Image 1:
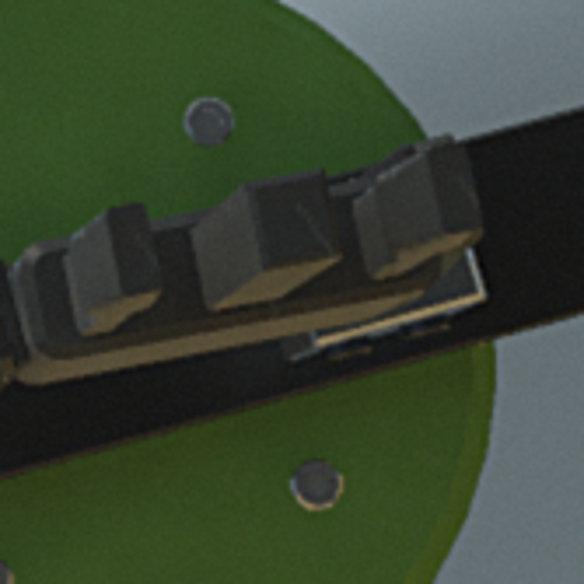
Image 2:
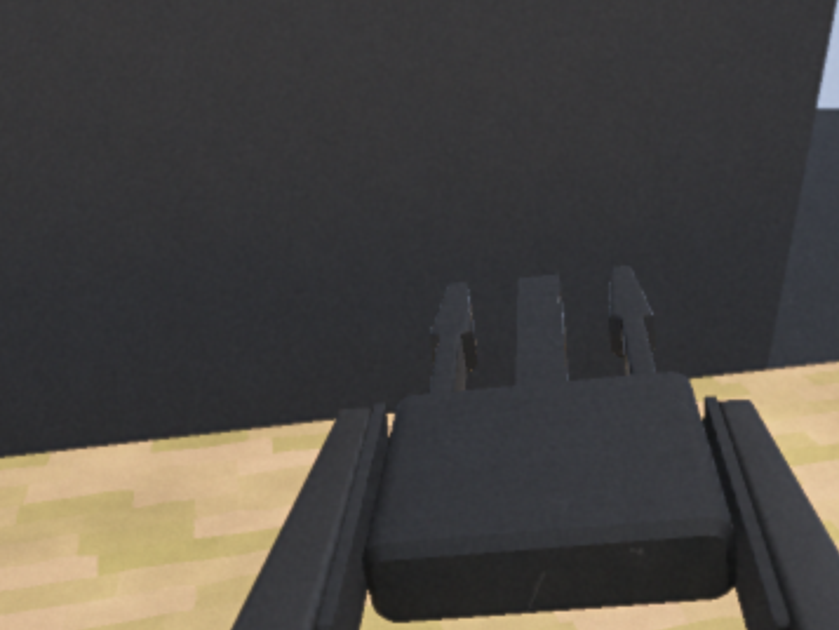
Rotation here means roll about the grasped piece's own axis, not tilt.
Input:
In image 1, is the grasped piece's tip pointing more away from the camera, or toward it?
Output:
Toward

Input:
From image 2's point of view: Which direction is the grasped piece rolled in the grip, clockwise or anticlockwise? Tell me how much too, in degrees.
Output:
5 degrees anticlockwise

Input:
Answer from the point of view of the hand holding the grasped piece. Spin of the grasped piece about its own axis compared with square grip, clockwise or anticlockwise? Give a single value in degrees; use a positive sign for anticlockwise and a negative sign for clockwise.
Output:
5

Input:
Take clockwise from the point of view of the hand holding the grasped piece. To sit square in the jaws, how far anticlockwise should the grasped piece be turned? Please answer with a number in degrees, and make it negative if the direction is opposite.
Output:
-5
